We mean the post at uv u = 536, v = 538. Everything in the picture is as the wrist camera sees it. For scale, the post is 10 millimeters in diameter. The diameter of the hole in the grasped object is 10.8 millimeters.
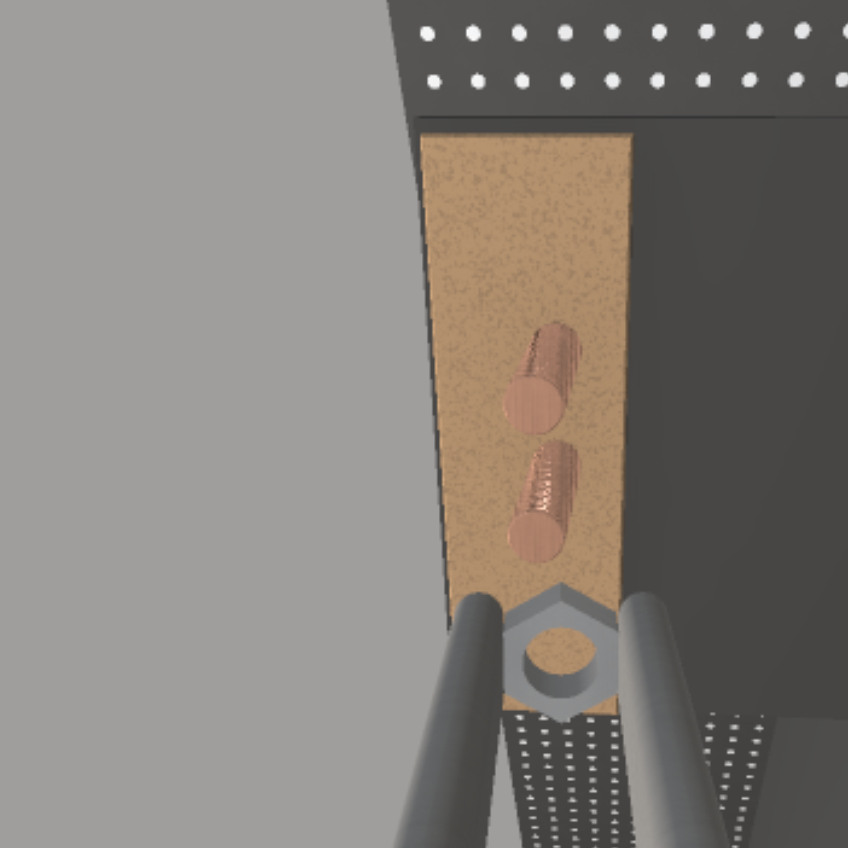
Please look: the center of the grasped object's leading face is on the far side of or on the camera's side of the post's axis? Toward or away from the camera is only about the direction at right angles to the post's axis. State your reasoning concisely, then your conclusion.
Leading end at (561, 641), post at (536, 538)
Gap along the axis ≈ 27.7 mm
Pushed straight on, it lands at (576, 562)
Its miss has a component of 14.9 px away from the camera
Scale that way ≈ 5.43 px/mm
Offset = 14.9 / 5.43 = 2.7 mm
Final answer: Far side

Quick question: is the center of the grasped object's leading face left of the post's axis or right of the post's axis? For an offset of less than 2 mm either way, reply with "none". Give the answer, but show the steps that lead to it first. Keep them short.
Leading end at (561, 641), post at (536, 538)
Gap along the axis ≈ 27.7 mm
Pushed straight on, it lands at (576, 562)
Its miss has a component of 44.6 px right
Scale that way ≈ 5.94 px/mm
Offset = 44.6 / 5.94 = 7.5 mm
Final answer: Right

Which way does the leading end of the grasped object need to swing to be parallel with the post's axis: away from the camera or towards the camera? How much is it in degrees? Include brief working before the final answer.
If it were straight, the grasped object would be seen about 29° from end-on
It's seen about 22° from end-on
Its tail end leans 29 - 22 = 7° towards the camera, so its leading end points away from the camera
Final answer: 7° towards
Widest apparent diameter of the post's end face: 57 px
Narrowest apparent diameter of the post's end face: 52 px
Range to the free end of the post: 18.0 cm
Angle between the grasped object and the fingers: 0°
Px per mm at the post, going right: 6.0
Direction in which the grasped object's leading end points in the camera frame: [0.00, -0.39, 0.92]
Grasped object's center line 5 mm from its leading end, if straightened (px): (557, 657)
